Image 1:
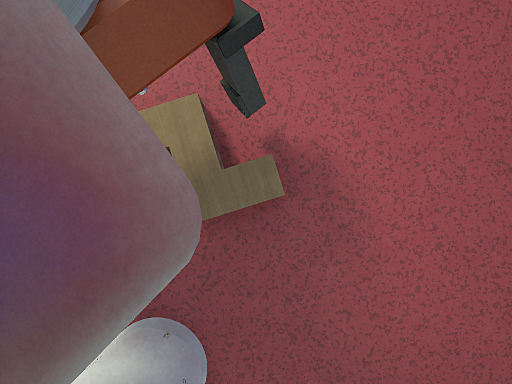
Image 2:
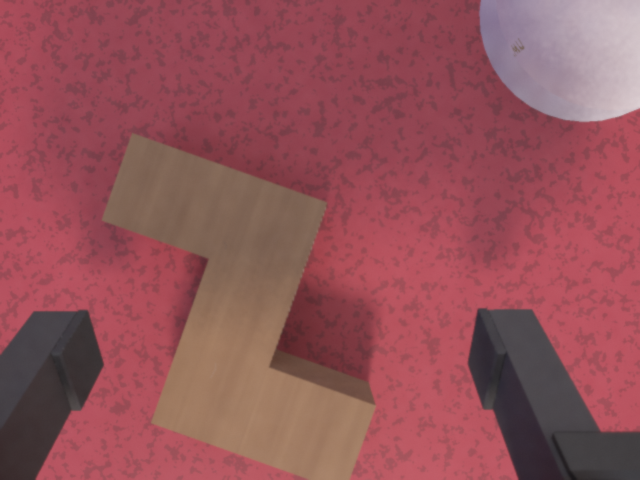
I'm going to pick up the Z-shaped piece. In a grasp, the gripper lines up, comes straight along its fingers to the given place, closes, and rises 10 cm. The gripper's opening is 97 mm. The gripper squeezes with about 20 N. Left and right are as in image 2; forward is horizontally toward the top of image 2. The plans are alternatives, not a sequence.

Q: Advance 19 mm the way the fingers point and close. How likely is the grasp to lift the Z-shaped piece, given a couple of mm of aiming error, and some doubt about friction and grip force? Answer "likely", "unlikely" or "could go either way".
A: likely

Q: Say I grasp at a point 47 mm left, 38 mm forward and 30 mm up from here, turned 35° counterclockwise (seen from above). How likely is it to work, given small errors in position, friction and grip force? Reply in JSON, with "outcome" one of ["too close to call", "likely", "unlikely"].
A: {"outcome": "unlikely"}

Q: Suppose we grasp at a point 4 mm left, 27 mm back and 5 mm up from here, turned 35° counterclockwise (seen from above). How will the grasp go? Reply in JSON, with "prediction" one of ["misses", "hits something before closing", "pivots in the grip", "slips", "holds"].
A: {"prediction": "misses"}

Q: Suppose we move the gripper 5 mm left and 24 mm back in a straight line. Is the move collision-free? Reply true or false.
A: true
